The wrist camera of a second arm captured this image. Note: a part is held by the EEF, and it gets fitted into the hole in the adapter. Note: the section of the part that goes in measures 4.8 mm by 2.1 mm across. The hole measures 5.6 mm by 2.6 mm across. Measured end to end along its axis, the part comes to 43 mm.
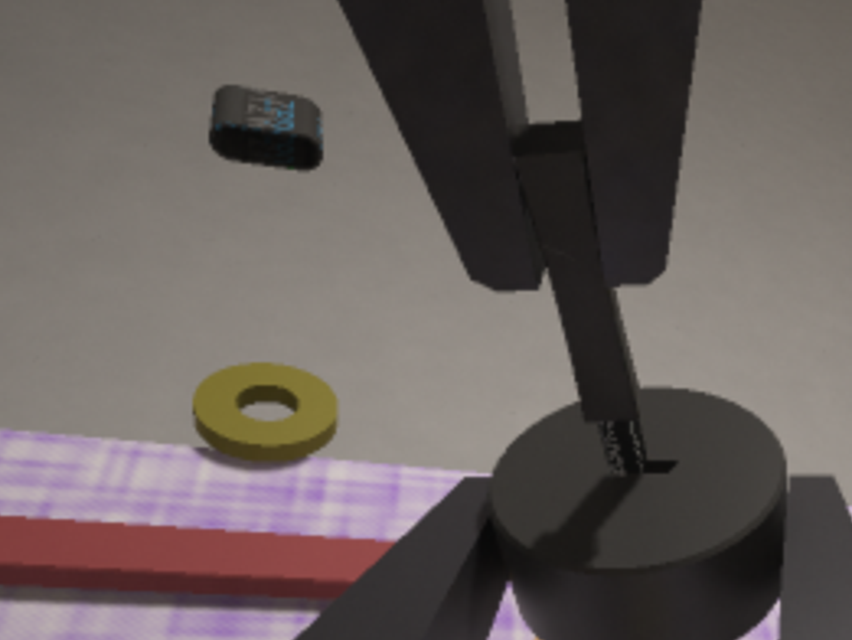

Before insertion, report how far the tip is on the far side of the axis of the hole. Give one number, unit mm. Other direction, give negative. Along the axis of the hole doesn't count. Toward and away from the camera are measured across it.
-0.7
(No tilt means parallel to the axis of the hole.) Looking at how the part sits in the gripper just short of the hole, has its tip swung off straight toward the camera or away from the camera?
Its tip has swung 8.8° away from the camera.
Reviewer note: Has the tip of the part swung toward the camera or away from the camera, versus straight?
The tip has swung 8.8° away from the camera.
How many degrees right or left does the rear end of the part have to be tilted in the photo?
2.6° right.
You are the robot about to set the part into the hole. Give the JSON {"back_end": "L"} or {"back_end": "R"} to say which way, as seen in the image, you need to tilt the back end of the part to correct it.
{"back_end": "R"}
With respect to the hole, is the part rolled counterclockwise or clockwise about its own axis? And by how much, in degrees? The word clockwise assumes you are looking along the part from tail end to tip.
Can't tell exactly from this view: probably between 3.0° counterclockwise and 35.0° counterclockwise. A closer look or another angle would help.
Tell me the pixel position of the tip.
[627, 468]
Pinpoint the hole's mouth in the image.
[656, 466]
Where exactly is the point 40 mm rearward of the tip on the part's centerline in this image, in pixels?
[554, 164]
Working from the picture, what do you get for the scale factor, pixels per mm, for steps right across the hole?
8.4
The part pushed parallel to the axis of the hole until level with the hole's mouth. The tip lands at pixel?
[628, 474]
